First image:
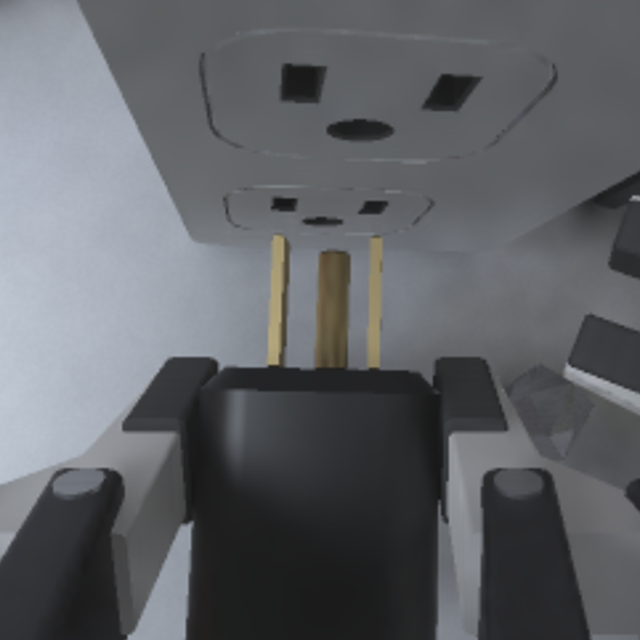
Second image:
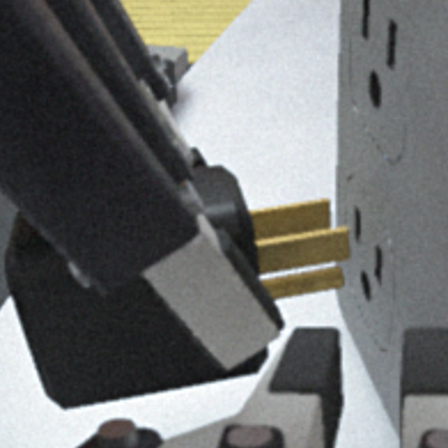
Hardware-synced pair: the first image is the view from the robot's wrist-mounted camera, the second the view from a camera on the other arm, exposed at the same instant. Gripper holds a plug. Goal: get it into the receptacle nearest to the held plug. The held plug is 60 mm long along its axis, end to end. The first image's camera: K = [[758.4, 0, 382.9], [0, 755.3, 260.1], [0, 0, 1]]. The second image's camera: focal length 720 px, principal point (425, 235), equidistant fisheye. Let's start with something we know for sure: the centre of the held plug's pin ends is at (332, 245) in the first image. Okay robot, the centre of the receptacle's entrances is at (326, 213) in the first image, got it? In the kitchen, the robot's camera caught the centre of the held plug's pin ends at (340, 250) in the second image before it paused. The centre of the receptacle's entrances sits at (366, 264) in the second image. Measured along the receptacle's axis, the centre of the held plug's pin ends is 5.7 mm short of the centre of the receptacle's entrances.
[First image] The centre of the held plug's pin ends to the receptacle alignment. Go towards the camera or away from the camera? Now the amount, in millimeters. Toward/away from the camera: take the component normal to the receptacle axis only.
Away, 5.2 mm

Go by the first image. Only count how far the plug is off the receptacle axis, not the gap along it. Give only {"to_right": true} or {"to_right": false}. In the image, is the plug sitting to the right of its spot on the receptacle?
{"to_right": true}

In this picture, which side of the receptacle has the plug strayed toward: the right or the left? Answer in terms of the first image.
It has strayed toward the right.

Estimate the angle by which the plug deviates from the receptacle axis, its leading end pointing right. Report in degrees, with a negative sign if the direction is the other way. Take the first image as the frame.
1

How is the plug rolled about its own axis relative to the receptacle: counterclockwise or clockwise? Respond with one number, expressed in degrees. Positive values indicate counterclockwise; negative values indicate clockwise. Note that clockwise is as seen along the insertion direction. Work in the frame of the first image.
9

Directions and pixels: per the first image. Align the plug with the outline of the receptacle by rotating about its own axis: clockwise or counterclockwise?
Clockwise
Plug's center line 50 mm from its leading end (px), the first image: (319, 621)
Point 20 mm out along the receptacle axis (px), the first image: (324, 348)
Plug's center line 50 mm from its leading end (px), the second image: (82, 296)
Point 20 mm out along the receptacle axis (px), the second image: (269, 283)
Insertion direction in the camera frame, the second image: [0.92, -0.18, 0.35]
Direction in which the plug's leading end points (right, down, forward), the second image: [0.93, -0.16, 0.33]
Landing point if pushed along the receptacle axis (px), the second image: (368, 245)
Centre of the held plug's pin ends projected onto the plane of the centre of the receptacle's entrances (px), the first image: (332, 206)

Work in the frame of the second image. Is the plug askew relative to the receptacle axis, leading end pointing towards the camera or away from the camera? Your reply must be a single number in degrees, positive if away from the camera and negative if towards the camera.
-1

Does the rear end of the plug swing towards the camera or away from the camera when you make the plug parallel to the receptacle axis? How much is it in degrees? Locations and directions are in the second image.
Towards, 1°
